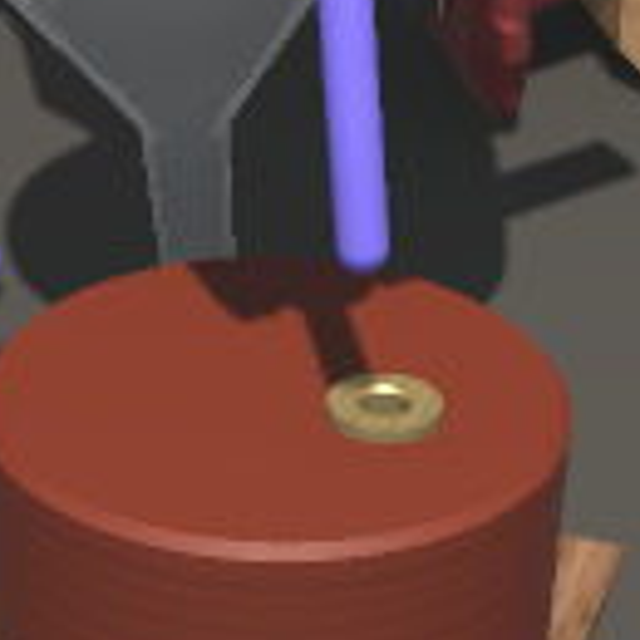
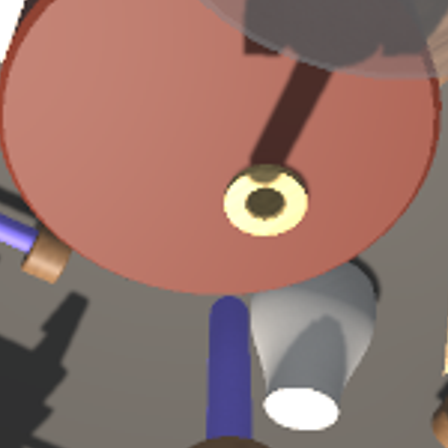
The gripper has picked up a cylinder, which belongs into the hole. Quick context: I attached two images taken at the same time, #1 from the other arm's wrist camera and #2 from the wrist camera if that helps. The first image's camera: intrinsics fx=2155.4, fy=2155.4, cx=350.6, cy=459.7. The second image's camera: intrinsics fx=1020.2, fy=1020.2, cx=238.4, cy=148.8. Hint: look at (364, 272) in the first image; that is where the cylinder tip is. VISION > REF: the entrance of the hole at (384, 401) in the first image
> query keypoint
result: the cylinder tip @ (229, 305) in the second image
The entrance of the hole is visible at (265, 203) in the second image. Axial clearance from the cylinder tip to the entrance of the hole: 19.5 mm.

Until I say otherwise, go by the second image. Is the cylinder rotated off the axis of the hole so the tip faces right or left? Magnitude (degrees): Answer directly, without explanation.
0°
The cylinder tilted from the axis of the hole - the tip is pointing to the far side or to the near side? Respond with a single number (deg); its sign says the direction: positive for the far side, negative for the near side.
12
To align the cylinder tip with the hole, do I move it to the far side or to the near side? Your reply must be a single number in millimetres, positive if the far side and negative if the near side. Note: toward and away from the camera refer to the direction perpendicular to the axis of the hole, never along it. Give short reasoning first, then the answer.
The second image: tip at (229, 305), hole at (265, 203)
The first image: tip at (364, 272), hole at (384, 401)
Let g be the gap along the axis, d the offset away from the second image's camera, and s the offset to the right in the second image
s ≈ -6.1 mm
In the second image it looks 14.7 mm out along the axis: 0.63 g + 0.78 d + 0.02 s = 14.7
In the first image it looks 13.7 mm out along the axis: 0.87 g - 0.41 d + 0.29 s = 13.7
Solving: g = 19.4 mm, d = 3.4 mm
Answer: -3.4
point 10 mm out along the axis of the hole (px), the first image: (389, 324)
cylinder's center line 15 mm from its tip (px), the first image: (354, 135)
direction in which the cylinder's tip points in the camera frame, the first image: [0.07, 0.93, 0.37]
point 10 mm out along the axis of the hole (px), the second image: (267, 244)
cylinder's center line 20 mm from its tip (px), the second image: (229, 388)
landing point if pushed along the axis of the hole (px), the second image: (228, 220)
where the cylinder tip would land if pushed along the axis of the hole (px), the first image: (357, 427)
